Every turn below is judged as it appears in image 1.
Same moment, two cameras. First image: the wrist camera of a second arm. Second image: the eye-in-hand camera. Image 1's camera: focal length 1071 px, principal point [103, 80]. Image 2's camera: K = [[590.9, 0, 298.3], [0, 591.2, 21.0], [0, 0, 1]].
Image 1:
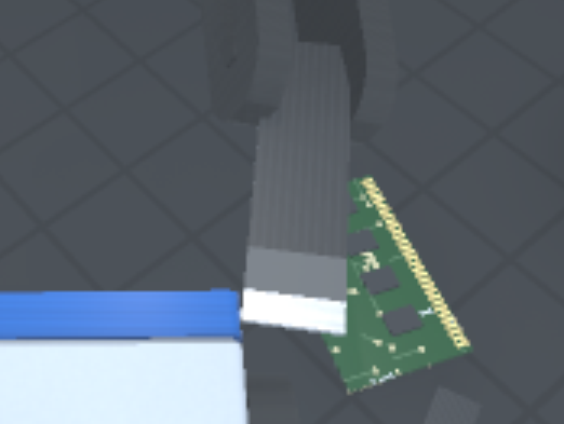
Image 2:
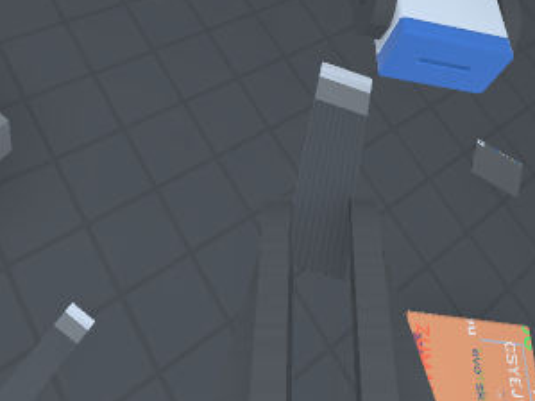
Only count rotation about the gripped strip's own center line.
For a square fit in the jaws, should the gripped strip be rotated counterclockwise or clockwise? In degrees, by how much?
19° clockwise
